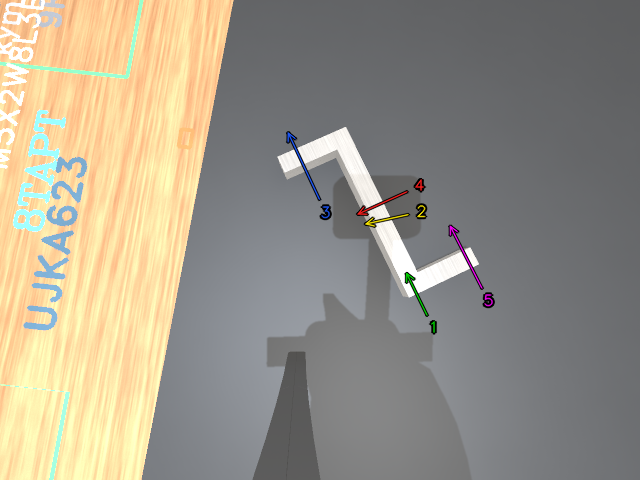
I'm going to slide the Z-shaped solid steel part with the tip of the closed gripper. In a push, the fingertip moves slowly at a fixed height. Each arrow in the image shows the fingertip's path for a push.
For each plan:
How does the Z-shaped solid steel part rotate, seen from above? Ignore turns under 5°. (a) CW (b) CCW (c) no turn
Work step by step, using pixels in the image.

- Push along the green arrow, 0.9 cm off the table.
Center of mass: [374, 211]
Path: [427, 315] to [406, 273]
Looking along the push, its line passes 0.2 cm right of the center of mass.
That leaves almost no lever to turn it.
Answer: c
